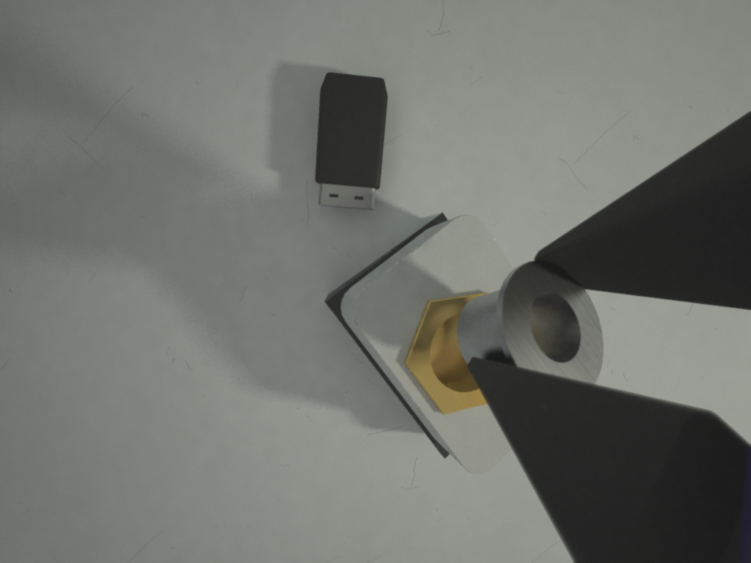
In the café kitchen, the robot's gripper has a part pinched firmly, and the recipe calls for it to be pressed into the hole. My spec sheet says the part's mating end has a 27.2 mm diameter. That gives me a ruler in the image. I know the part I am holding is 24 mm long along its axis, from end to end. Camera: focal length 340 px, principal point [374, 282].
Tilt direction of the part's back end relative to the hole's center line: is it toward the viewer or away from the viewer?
away
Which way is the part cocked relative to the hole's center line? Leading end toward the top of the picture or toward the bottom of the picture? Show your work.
Leading end at [491, 336]
20 mm back along its center line: [543, 328]
If it were straight, that would be at [535, 347]
The difference has a component of 20.6 px toward the top of the picture
At about 3.71 px/mm, that's 20.6 / 3.71 = 5.6 mm
Its back end leans asin(5.6 / 20) = 16° that way, so its leading end points toward the bottom of the picture
Answer: down
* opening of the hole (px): [466, 352]
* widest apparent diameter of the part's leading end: 86 px
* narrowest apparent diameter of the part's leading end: 63 px
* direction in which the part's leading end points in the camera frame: [-0.41, 0.25, 0.88]
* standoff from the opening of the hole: 12.9 mm
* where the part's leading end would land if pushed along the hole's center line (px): [470, 331]
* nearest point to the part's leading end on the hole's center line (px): [487, 359]
